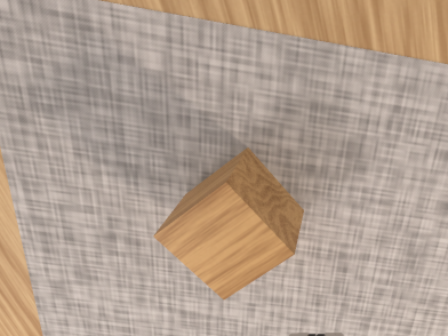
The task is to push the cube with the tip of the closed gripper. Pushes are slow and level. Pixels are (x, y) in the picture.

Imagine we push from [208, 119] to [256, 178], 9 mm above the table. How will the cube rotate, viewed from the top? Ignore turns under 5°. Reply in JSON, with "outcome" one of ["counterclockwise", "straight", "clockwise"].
{"outcome": "clockwise"}

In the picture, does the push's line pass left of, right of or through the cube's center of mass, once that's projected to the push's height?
Right of it

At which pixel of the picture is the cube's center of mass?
[236, 222]
